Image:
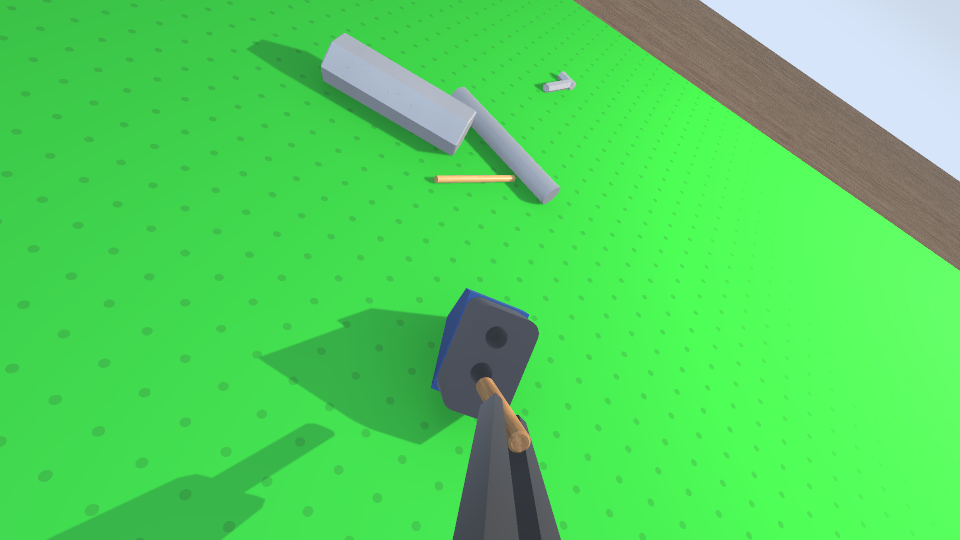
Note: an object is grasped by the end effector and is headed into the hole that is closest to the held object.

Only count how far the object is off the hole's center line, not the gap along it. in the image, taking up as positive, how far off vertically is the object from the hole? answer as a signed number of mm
-1.9 mm

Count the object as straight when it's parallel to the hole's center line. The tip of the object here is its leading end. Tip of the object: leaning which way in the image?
Left

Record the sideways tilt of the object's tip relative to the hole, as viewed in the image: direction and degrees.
Left, 2°

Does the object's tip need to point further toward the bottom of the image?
Yes
